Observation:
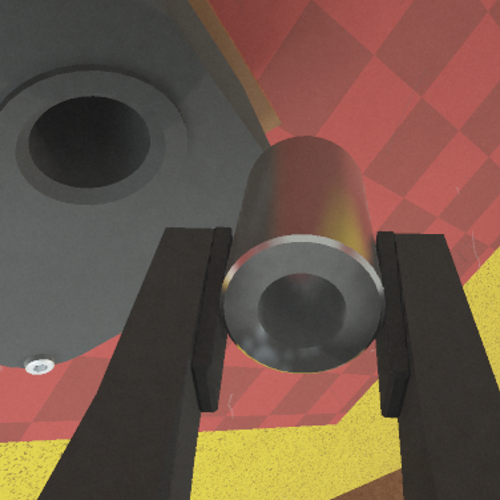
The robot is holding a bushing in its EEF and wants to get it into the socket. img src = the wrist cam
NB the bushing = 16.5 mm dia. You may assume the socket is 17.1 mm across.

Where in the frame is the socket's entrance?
[93, 154]

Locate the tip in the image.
[305, 194]

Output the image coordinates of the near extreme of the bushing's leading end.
[299, 136]

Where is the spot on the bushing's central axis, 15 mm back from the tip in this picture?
[303, 243]

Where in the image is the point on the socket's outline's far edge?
[115, 192]

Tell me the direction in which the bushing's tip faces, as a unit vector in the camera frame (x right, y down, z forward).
[0.03, -0.54, 0.84]

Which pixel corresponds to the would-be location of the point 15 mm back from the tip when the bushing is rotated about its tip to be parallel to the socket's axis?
[345, 278]

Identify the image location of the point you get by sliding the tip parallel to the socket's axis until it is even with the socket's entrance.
[269, 118]

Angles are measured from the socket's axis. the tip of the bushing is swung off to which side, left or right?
right

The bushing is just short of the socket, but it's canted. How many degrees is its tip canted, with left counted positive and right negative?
-16°

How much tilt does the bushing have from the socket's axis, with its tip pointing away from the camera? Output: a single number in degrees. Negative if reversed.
29

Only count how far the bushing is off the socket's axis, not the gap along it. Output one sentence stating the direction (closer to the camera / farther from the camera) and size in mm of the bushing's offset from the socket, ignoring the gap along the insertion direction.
The bushing is 4.4 mm farther from the camera.

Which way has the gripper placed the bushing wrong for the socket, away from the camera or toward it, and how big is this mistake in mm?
Away from the camera, 4.4 mm.
